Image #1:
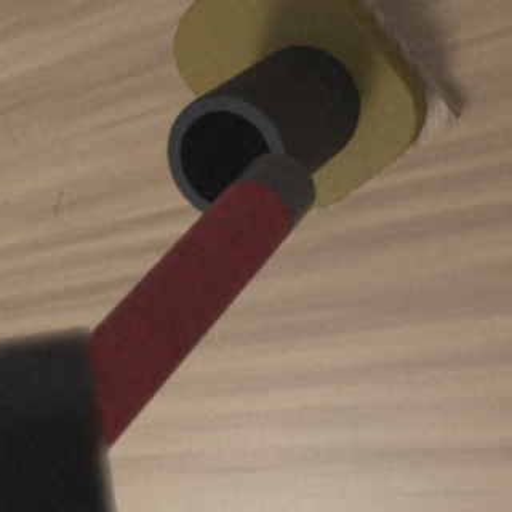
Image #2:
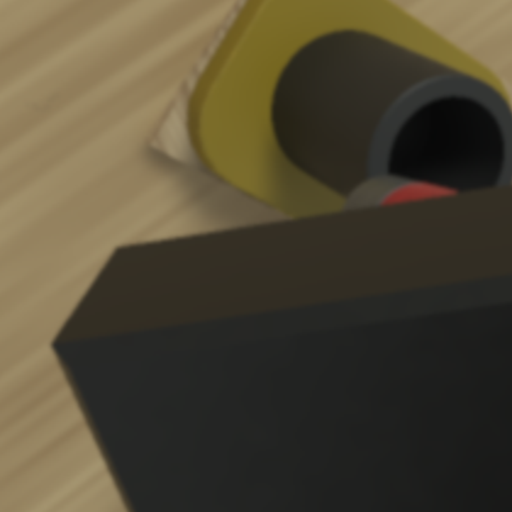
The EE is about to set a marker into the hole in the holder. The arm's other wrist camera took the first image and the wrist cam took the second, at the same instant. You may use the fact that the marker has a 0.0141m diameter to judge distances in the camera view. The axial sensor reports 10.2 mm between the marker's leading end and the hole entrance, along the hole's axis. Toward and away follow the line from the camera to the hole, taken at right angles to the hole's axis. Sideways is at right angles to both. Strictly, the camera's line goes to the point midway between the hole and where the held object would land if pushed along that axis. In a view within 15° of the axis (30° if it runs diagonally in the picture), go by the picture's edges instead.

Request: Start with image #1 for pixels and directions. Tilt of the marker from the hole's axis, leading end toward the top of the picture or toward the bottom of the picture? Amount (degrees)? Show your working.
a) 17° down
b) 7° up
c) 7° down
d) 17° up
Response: Leading end at (282, 184)
50 mm back along its center line: (144, 339)
If it were straight, that would be at (143, 296)
The difference has a component of 36.4 px toward the bottom of the picture
At about 6.31 px/mm, that's 36.4 / 6.31 = 5.8 mm
Its rear end leans asin(5.8 / 50) = 7° that way, so its leading end points toward the top of the picture
So: b
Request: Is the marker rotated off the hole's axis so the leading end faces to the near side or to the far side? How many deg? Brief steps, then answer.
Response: Leading end at (282, 184)
50 mm back along its center line: (144, 339)
If it were straight, that would be at (143, 296)
The difference has a component of 28.0 px to the far side
At about 4.77 px/mm, that's 28.0 / 4.77 = 5.9 mm
Its rear end leans asin(5.9 / 50) = 7° that way, so its leading end points to the near side
So: near side, 7°
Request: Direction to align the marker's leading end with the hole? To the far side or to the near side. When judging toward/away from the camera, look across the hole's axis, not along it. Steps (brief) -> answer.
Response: Image #1: leading end at (282, 184), hole at (224, 160)
Image #2: leading end at (382, 222), hole at (447, 160)
Let g be the gap along the axis, d the offset away from image #1's camera, and s the offset downward in image #1
s ≈ 10.4 mm
In image #1 it looks -6.0 mm out along the axis: 0.55 g + 0.83 d - 0.04 s = -6.0
In image #2 it looks 12.5 mm across the axis (down is positive): -1.0 d - 0.09 s = 12.5
Solving: g = 10.1 mm, d = -13.4 mm
So: far side
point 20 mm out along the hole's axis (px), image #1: (175, 195)
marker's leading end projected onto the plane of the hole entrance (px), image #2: (351, 203)
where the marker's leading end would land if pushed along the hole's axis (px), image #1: (304, 166)
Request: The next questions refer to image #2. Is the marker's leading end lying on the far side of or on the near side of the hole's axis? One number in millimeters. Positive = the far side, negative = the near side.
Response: -10.9
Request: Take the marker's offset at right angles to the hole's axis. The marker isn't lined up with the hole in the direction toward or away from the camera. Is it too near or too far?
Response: Too near
